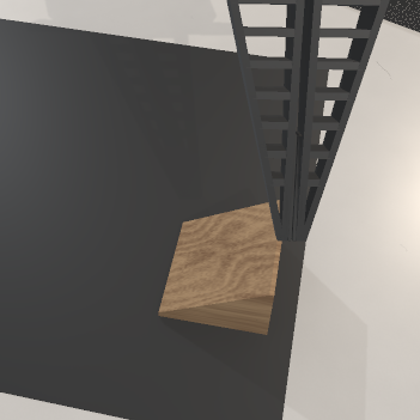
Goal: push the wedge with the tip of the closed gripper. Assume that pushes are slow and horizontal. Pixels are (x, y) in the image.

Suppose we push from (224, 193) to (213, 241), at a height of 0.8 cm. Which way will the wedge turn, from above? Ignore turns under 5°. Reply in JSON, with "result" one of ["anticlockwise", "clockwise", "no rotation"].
{"result": "anticlockwise"}
